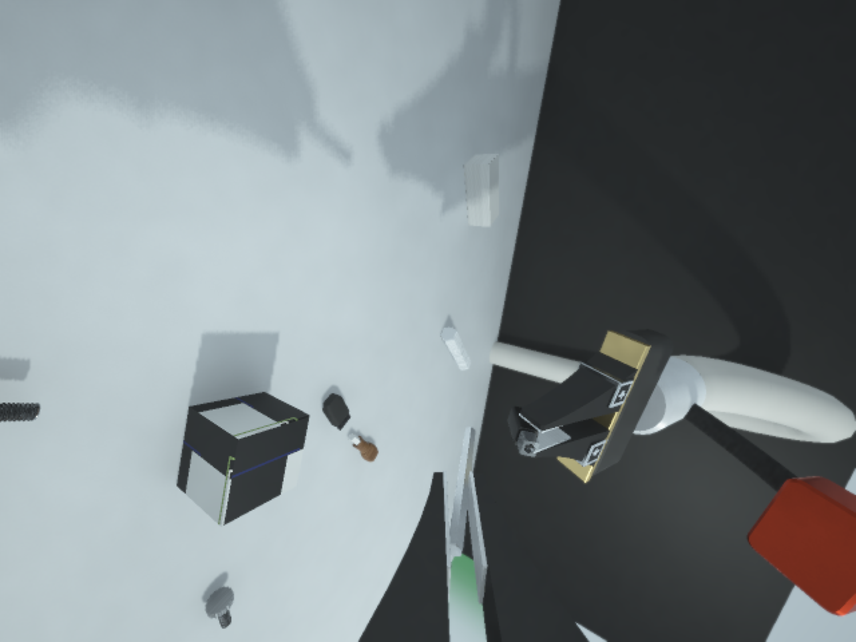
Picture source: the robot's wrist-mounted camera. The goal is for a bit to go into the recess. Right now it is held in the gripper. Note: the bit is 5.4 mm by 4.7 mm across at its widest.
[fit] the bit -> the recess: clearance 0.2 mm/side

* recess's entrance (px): [529, 448]
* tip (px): [470, 430]
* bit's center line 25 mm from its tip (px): [465, 468]
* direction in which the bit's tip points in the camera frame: [0.21, -0.27, 0.94]
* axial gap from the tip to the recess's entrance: 1.8 mm
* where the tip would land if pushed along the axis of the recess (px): [470, 428]
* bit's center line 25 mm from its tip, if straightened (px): [473, 470]
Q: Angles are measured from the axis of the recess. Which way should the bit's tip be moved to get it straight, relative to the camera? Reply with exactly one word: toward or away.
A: toward
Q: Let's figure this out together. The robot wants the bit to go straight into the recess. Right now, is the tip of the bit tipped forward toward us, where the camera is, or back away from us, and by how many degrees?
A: Back away from us, 3 degrees.
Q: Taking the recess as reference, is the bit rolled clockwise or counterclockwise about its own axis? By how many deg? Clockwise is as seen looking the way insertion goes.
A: Hard to tell from this view: somewhere between 8° clockwise and 27° counterclockwise. I'd look again from closer, or from another side.
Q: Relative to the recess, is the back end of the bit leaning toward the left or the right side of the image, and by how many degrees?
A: Toward the left side, 7 degrees
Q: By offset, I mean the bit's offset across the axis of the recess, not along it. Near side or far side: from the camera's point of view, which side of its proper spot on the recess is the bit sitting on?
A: Near side
